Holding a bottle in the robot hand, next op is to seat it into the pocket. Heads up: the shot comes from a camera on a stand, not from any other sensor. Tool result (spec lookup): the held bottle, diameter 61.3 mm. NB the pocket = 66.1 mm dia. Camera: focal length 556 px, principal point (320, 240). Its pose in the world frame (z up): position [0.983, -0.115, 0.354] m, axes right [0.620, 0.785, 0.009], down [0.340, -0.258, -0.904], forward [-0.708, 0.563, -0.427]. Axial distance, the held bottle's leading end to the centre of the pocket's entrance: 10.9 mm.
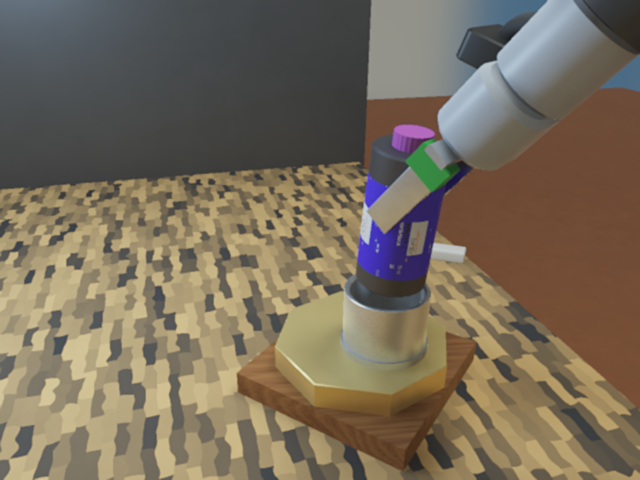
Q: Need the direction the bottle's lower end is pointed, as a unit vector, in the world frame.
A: [-0.10, -0.01, -0.99]
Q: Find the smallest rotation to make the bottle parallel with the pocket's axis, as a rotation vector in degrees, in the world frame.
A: [0, -6, 0]
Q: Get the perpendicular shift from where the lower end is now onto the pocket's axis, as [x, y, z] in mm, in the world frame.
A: [-1.8, -0.8, 0.0]
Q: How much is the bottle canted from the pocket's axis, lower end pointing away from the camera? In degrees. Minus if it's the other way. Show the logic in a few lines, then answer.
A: If it were straight, the bottle would be seen about 61° from end-on
It's seen about 57° from end-on
Its top leans 61 - 57 = 4° toward the camera, so its lower end points away from the camera
Final answer: 4
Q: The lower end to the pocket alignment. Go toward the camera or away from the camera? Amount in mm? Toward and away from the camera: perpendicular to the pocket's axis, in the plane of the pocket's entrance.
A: away, 0.6 mm
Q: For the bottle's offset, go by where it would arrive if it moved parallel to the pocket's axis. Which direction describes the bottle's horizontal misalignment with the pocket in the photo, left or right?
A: Right
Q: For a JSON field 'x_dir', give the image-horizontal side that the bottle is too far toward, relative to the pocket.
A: right
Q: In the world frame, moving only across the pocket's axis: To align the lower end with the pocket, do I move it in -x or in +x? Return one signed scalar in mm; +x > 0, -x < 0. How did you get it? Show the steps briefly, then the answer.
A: Move right ≈ -1.8 mm, along [0.73, 0.69, 0.00]
Move away from the camera ≈ 0.6 mm, along [-0.69, 0.73, 0.00]
x: -1.8 × 0.73 + 0.6 × -0.69 = -1.7 mm
Final answer: -1.7
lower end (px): (390, 278)
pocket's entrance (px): (387, 288)
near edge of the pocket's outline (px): (385, 308)
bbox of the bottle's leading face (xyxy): [357, 260, 422, 297]
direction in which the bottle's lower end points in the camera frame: [-0.08, 0.87, 0.49]
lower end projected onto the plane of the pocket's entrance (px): (389, 289)
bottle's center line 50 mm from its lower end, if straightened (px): (393, 225)
